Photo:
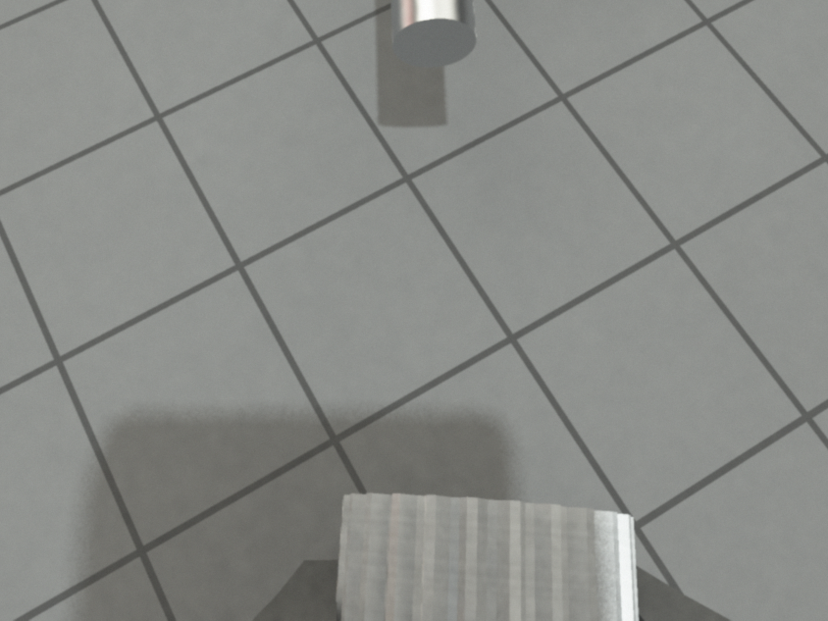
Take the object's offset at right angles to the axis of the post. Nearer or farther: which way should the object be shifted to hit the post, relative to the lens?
Nearer
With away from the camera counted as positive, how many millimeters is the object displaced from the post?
1.4 mm
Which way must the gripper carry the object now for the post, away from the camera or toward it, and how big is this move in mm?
Toward the camera, 1.4 mm.
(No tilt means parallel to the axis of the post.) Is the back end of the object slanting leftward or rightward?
It slants leftward.
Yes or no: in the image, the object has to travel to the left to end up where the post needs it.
Yes
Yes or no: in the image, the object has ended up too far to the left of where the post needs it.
No
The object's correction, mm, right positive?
-2.7 mm
